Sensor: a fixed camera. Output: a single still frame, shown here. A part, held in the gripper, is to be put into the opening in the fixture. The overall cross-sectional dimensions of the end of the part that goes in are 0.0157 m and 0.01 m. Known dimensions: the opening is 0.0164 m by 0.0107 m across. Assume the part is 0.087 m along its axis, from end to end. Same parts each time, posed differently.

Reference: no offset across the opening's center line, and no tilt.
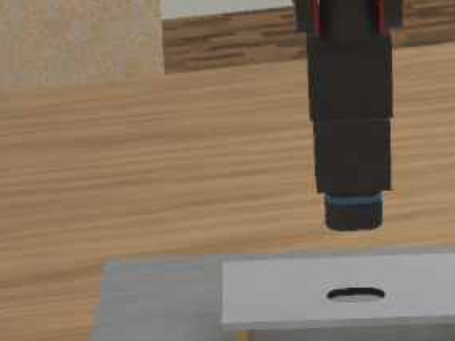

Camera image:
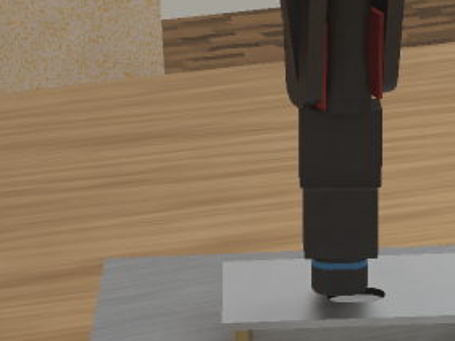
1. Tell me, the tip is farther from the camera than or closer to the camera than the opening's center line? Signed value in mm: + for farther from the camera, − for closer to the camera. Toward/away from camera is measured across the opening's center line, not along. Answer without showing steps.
+1.6
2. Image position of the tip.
[339, 288]
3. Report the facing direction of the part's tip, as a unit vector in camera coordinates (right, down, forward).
[0.04, 0.95, 0.31]

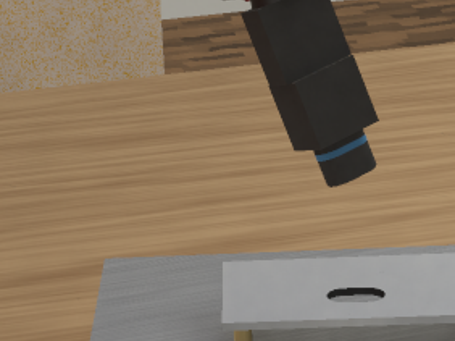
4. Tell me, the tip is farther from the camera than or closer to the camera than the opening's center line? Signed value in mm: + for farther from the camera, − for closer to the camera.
+8.7
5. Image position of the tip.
[352, 176]
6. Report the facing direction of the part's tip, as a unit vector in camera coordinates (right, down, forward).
[0.38, 0.92, 0.12]
